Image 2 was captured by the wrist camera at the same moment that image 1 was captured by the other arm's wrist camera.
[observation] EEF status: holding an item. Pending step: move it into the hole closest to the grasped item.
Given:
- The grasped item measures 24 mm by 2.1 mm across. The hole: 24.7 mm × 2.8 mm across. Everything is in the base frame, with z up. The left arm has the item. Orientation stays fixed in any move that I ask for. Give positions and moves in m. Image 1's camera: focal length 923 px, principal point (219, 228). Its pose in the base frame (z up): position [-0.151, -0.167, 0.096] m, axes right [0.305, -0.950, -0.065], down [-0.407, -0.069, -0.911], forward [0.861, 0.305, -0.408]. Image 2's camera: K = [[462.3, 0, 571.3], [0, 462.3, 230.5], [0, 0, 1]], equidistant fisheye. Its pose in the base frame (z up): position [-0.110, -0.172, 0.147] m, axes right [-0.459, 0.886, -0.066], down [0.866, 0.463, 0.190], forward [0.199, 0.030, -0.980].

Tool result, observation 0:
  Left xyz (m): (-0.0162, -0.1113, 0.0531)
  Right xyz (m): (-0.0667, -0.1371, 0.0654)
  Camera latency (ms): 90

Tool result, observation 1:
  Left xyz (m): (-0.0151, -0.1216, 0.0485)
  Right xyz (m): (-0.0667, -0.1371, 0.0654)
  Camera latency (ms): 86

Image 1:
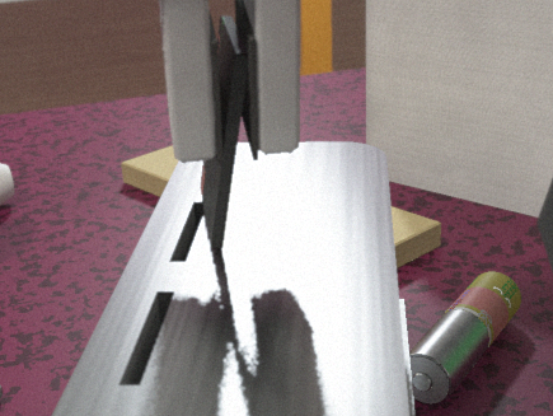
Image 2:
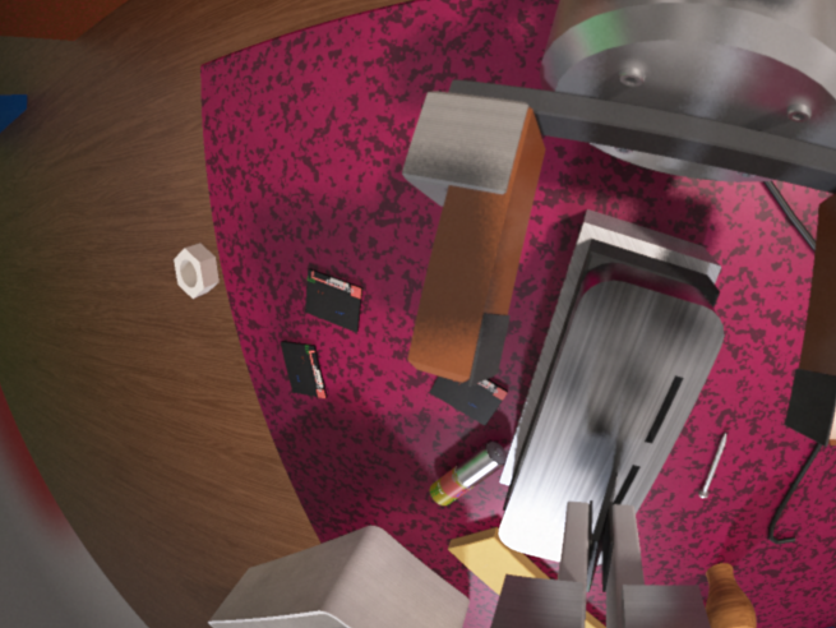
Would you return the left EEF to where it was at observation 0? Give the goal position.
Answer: (-0.0162, -0.1113, 0.0531)

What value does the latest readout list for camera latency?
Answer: 86 ms
